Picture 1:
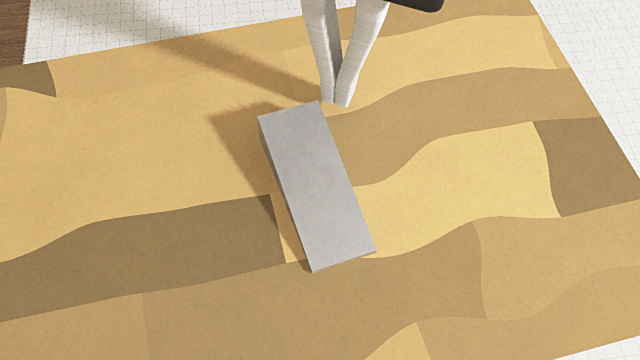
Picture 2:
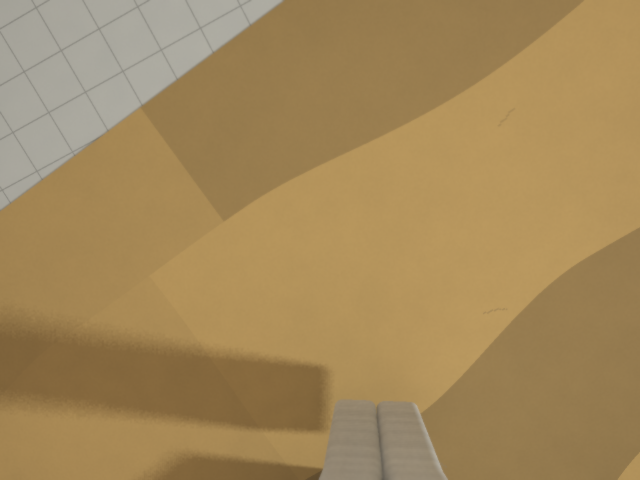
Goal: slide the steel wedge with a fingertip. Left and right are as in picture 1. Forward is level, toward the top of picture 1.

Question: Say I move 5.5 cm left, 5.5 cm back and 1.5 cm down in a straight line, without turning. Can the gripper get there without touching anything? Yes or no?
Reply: No
